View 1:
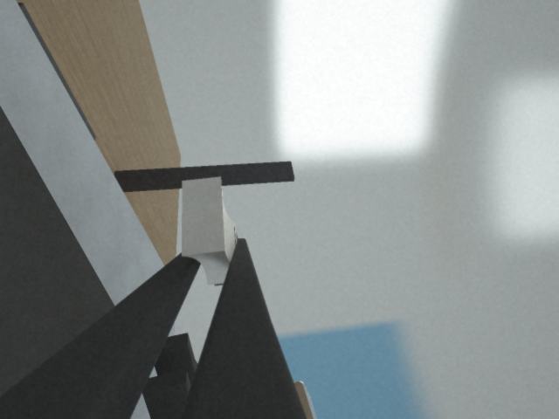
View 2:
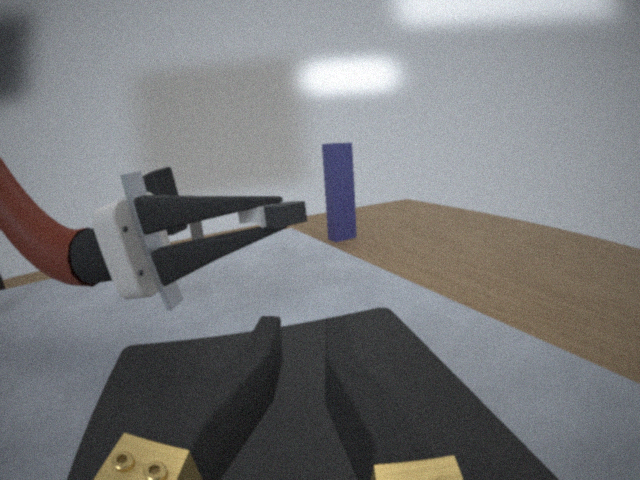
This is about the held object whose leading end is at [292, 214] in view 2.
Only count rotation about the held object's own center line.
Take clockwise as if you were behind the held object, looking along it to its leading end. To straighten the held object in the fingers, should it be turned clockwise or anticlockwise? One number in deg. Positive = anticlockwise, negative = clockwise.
-7
